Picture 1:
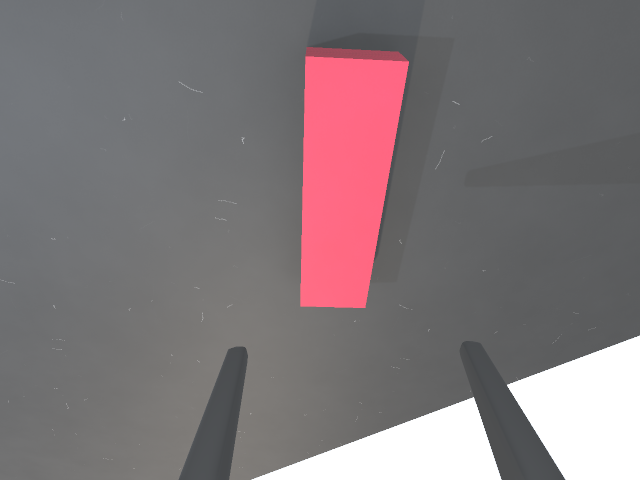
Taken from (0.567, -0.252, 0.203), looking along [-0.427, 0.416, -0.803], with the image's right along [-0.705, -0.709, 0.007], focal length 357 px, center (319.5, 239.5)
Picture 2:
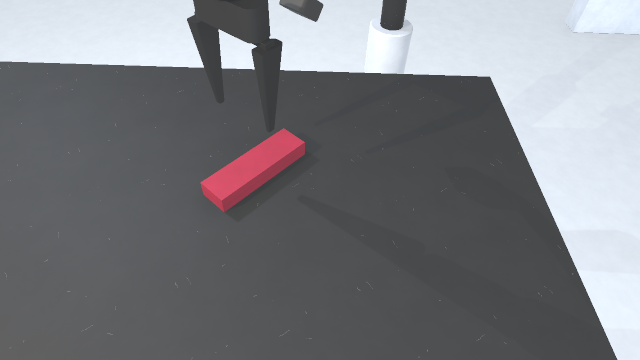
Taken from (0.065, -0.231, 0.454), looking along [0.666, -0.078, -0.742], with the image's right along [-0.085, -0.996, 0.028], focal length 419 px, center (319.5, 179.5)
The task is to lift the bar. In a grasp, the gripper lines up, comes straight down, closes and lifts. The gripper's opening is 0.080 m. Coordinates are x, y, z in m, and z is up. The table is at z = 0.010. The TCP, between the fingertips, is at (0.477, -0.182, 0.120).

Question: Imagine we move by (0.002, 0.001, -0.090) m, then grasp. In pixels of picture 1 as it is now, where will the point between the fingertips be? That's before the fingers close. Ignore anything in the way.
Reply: (337, 218)

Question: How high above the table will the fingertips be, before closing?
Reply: 0.021 m

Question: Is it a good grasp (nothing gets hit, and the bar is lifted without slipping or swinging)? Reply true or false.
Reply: true

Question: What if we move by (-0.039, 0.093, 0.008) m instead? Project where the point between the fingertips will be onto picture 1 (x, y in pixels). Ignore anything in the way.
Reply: (269, 475)

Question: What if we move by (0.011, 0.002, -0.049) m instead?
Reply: (325, 254)

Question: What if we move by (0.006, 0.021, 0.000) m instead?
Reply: (304, 367)

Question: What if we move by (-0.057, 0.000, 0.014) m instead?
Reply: (447, 437)
